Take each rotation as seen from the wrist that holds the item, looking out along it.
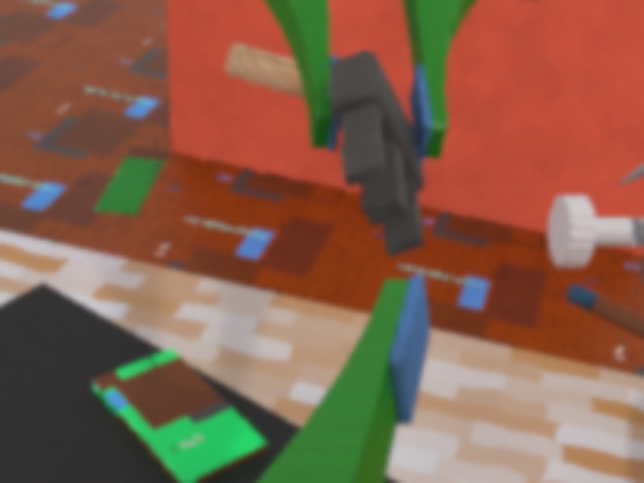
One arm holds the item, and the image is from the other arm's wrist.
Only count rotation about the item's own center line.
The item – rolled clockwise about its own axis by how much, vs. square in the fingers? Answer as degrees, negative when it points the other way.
31
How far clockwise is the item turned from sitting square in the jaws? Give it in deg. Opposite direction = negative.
31
